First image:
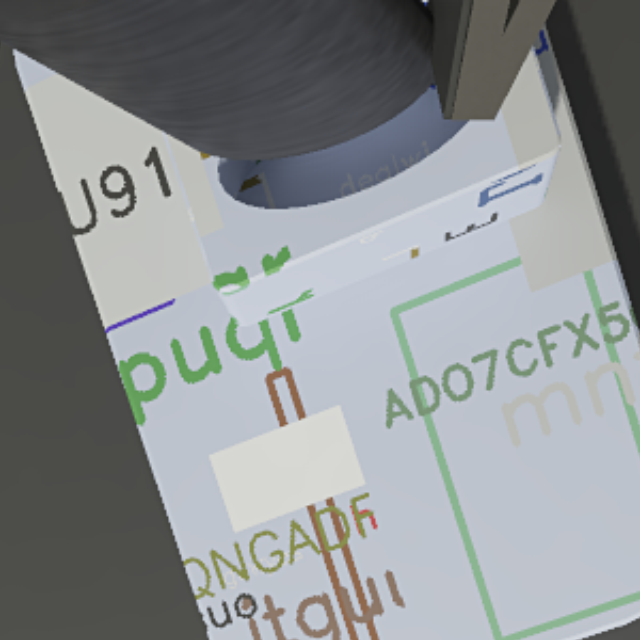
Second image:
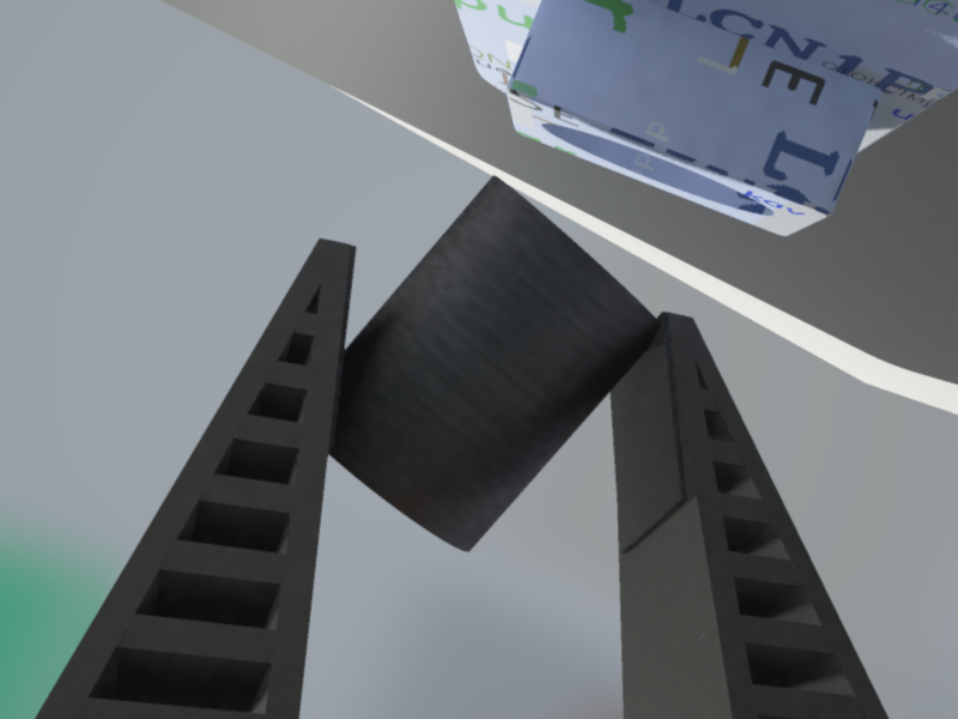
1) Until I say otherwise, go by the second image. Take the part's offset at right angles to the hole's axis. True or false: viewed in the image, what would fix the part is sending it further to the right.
True

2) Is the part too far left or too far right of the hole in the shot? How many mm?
Left, 4.6 mm

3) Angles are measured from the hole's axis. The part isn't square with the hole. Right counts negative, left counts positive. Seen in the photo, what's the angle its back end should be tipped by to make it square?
-19°

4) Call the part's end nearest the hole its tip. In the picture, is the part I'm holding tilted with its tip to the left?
No

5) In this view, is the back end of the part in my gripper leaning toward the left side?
Yes
